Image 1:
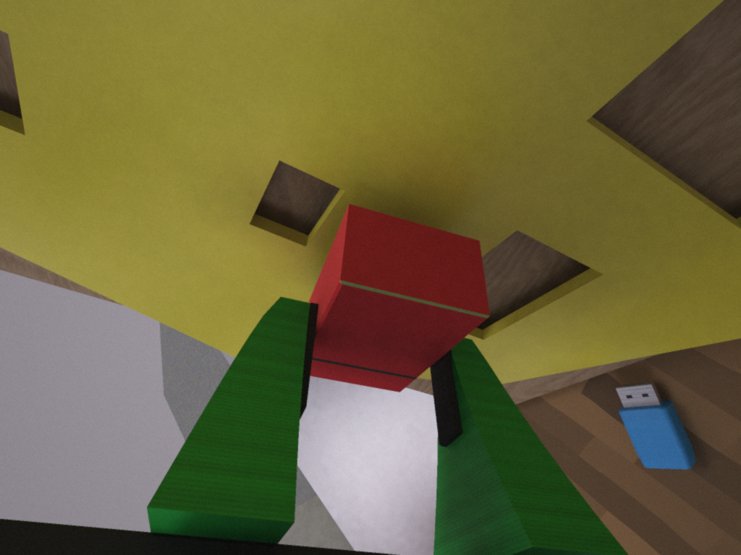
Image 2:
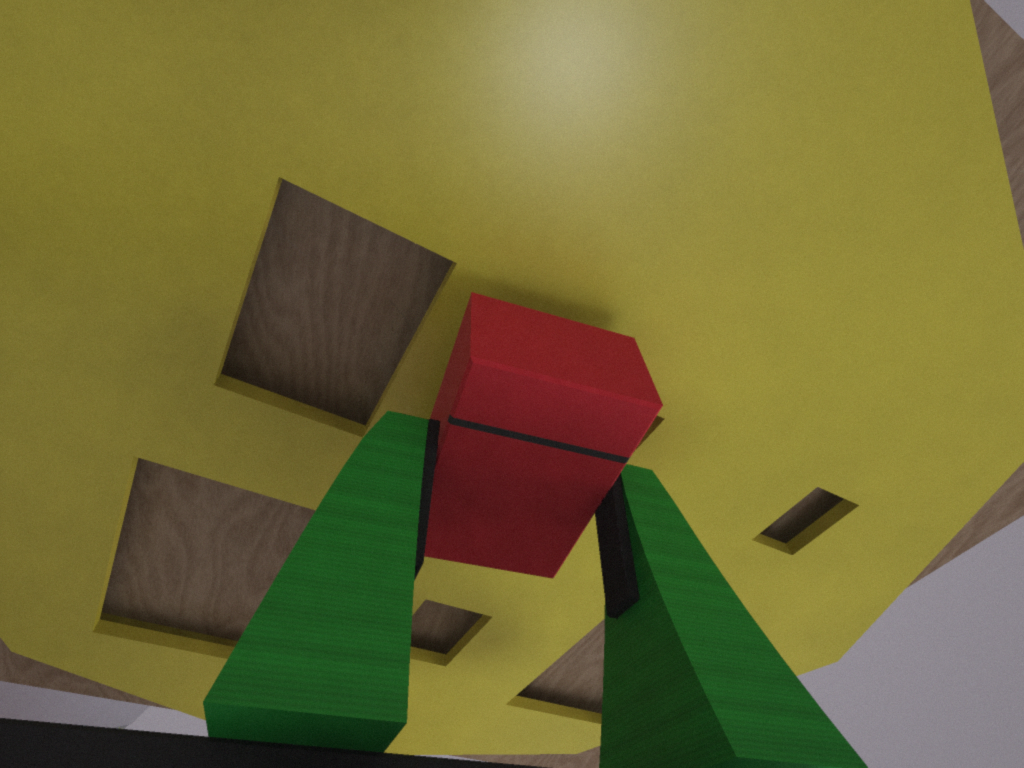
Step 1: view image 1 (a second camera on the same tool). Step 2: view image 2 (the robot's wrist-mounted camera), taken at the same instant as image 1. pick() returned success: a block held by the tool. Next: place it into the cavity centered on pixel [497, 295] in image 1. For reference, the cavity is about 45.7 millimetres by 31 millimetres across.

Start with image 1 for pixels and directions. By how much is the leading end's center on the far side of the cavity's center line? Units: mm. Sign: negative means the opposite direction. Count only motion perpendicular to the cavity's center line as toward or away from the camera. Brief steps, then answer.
Image 1: leading end at [380, 278], cavity at [497, 295]
Image 2: leading end at [513, 410], cavity at [327, 328]
Let g be the gap along the axis, d the offset away from image 1's camera, and s the offset to the right in image 1
s ≈ -31.0 mm
In image 1 it looks -7.9 mm out along the axis: 0.83 g + 0.55 d + 0.08 s = -7.9
In image 2 it looks 2.1 mm out along the axis: 0.55 g - 0.66 d + 0.51 s = 2.1
Solving: g = 7.4 mm, d = -21.0 mm
So: -21.0
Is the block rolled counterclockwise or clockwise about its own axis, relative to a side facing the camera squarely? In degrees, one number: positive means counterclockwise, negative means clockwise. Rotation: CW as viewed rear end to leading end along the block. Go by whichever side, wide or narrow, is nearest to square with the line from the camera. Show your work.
Across its leading end, its midline runs from [325, 264] to [432, 290]
Square to the camera, that would run from [324, 275] to [437, 280]
So it's rolled about 19° clockwise
So: -19
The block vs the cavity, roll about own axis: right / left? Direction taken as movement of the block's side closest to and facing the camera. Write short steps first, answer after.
Across its leading end, its midline runs from [325, 264] to [432, 290]
Matched to the cavity, that would run from [329, 258] to [426, 295]
So it's rolled about 11° left
So: Left
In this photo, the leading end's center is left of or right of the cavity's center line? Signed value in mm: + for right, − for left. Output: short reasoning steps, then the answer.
Leading end at [380, 278], cavity at [497, 295]
Gap along the axis ≈ 7.4 mm
Pushed straight in, it lands at [381, 255]
Its miss has a component of 112.9 px left
Scale that way ≈ 3.64 px/mm
Offset = 112.9 / 3.64 = 31.0 mm
So: -31.0
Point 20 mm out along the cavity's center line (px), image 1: [506, 357]
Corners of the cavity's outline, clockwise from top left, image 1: [409, 312], [517, 230], [603, 274], [483, 339]
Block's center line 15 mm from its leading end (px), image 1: [378, 329]
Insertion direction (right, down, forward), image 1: [0.07, -0.81, 0.59]
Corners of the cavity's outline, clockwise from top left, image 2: [278, 176], [456, 263], [362, 437], [213, 385]
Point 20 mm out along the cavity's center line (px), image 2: [302, 393]
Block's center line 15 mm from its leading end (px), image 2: [517, 465]
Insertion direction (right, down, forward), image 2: [-0.05, -0.60, 0.80]
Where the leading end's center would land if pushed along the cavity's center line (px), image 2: [510, 387]
